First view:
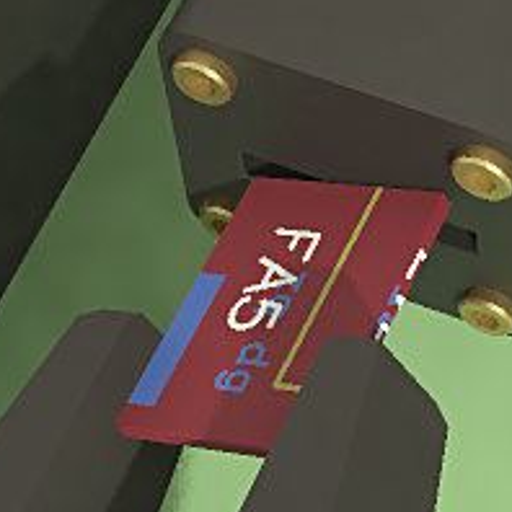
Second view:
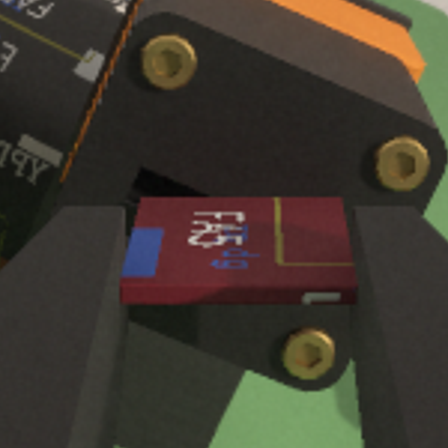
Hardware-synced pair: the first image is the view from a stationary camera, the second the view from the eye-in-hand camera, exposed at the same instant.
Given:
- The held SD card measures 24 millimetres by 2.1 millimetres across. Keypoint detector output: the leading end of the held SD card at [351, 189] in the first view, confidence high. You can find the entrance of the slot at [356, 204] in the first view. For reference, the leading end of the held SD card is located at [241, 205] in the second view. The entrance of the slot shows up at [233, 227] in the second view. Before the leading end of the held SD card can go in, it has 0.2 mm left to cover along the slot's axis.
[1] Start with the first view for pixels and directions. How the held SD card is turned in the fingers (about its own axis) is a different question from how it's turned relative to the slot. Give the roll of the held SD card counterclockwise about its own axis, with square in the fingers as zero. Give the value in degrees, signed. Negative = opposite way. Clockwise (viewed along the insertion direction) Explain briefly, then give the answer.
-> Across its leading end, its midline runs from [259, 181] to [448, 197]
Square in the fingers, that would run from [259, 181] to [448, 197]
So it's rolled about 0°
Answer: 0
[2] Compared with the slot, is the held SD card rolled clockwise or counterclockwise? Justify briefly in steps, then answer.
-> Across its leading end, its midline runs from [259, 181] to [448, 197]
Matched to the slot, that would run from [246, 152] to [459, 227]
So it's rolled about 24° counterclockwise
Answer: counterclockwise
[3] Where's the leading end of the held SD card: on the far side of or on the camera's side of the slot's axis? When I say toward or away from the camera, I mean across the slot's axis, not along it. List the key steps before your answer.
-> The first view: leading end at [351, 189], slot at [356, 204]
The second view: leading end at [241, 205], slot at [233, 227]
Let g be the gap along the axis, d the offset away from the first view's camera, and s the offset to the right in the first view
s ≈ -1.2 mm
In the first view it looks -1.1 mm out along the axis: 0.88 g + 0.48 d = -1.1
In the second view it looks 0.9 mm across the axis (right is positive): -0.65 d + 0.76 s = 0.9
Solving: g = 0.3 mm, d = -2.8 mm
Answer: camera's side
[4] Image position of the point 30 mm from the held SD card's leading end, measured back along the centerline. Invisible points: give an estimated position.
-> [222, 429]
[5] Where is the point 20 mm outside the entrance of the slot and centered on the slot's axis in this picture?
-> [274, 360]
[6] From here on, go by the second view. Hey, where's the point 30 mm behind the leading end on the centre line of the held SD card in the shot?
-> [238, 288]
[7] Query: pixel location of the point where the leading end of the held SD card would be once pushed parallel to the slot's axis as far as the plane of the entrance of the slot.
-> [241, 204]
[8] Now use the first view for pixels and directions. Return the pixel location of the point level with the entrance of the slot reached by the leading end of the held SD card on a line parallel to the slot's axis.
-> [352, 187]
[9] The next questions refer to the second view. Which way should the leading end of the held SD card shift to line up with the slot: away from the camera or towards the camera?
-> away
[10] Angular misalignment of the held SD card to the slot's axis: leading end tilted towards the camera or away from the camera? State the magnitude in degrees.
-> 0 deg
